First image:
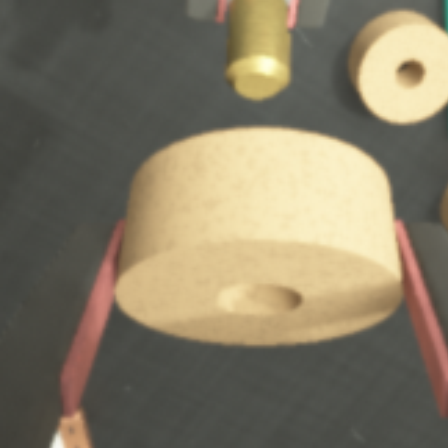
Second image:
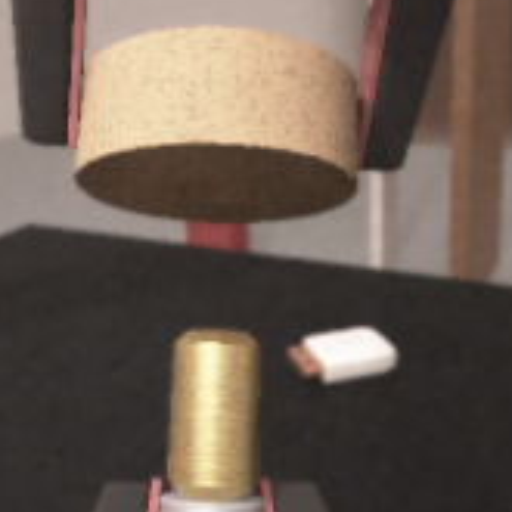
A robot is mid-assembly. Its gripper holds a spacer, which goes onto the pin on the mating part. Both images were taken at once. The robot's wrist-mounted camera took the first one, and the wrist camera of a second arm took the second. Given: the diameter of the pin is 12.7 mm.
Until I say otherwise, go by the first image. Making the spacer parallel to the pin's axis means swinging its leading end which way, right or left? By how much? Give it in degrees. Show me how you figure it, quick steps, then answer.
Leading end at (260, 196)
10 mm back along its center line: (259, 256)
If it were straight, that would be at (259, 256)
The difference has a component of 0.0 px left
At about 6.22 px/mm, that's 0.0 / 6.22 = 0.0 mm
Its back end leans asin(0.0 / 10) = 0° that way
Answer: 0 degrees
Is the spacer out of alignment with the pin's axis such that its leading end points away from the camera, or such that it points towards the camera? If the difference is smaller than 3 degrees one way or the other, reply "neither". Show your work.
If it were straight, the spacer would be seen about 64° from end-on
It's seen about 64° from end-on
Its back end leans 64 - 64 = 0°
Answer: neither
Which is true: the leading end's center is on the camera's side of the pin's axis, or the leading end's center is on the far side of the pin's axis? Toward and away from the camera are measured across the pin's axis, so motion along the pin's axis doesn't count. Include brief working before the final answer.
The first image: leading end at (260, 196), pin at (257, 85)
The second image: leading end at (216, 191), pin at (217, 332)
Let g be the gap along the axis, d the offset away from the first image's camera, and s the offset to the right in the first image
s ≈ 0.7 mm
In the first image it looks 18.7 mm out along the axis: 0.82 g + 0.58 d = 18.7
In the second image it looks 21.7 mm out along the axis: 1.0 g - 0.08 d + 0.01 s = 21.7
Solving: g = 21.8 mm, d = 1.4 mm
Answer: Far side
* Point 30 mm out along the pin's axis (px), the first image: (255, 240)
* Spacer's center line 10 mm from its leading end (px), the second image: (218, 131)
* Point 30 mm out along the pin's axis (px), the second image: (223, 139)
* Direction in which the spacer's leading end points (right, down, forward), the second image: [-0.04, 0.96, -0.26]
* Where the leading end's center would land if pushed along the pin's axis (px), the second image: (211, 333)
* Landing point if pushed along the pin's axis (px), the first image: (261, 89)
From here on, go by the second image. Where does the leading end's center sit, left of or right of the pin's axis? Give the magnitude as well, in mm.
0.9 mm left
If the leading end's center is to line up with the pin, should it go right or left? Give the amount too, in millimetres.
0.9 mm right
